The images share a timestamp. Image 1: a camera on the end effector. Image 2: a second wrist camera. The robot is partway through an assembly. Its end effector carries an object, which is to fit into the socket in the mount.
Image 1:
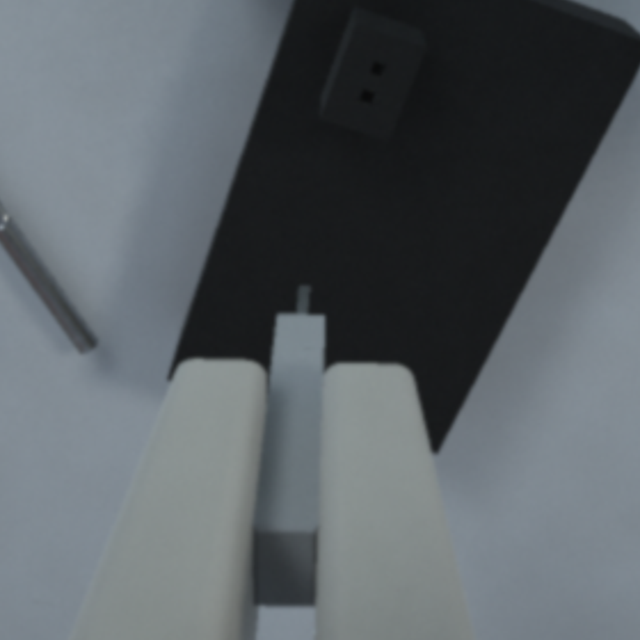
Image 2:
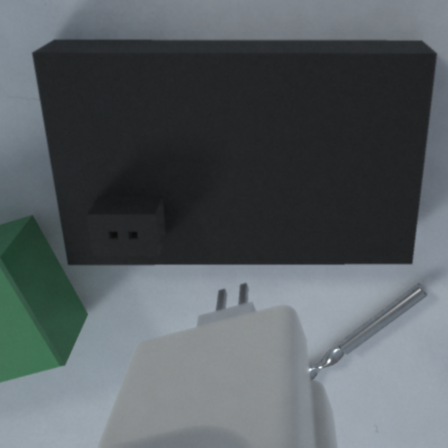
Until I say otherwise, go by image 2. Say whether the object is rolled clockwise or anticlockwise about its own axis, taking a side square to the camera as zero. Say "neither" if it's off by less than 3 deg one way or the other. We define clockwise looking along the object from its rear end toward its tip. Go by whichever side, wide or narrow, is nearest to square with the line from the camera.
Anticlockwise
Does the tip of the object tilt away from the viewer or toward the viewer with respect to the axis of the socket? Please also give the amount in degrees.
0 deg
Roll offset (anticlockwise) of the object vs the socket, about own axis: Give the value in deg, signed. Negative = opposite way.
18
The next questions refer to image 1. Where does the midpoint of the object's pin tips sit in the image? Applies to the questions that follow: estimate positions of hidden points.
(303, 303)
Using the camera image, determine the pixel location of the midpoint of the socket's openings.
(372, 83)
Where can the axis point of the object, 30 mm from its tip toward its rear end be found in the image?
(287, 536)
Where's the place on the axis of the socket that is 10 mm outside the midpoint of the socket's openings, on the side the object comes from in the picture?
(375, 116)
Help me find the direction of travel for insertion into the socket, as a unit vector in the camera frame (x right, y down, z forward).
[-0.01, -0.41, 0.91]
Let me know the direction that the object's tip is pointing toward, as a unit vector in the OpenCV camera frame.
[-0.01, -0.41, 0.91]
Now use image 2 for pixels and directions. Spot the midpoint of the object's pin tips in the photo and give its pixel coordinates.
(233, 289)
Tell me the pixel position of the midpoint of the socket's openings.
(123, 235)
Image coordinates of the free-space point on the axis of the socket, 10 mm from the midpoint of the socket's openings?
(109, 266)
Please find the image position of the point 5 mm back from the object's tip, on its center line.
(231, 309)
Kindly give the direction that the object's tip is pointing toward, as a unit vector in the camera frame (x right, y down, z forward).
[-0.01, -0.41, 0.91]
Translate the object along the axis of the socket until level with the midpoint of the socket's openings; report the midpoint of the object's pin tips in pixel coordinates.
(238, 238)
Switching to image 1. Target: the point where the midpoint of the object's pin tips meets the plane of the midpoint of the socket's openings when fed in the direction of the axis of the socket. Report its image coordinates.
(309, 231)
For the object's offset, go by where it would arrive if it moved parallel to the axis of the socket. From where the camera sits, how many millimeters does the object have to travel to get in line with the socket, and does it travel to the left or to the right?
7.3 mm, to the right
